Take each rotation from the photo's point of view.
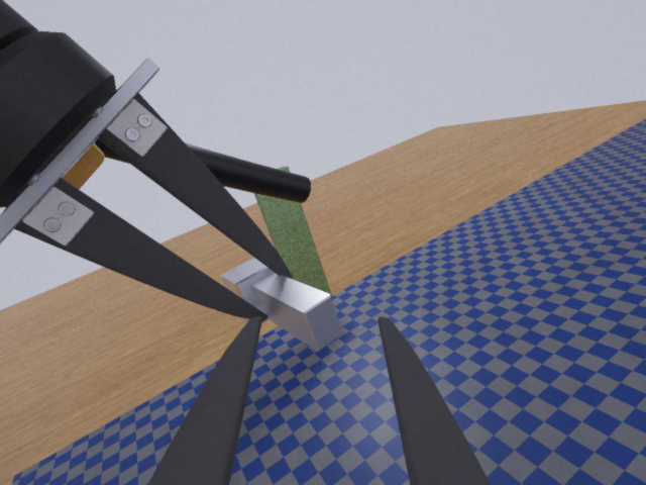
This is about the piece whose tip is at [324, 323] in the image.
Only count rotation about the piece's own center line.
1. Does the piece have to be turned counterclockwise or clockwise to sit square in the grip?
Counterclockwise
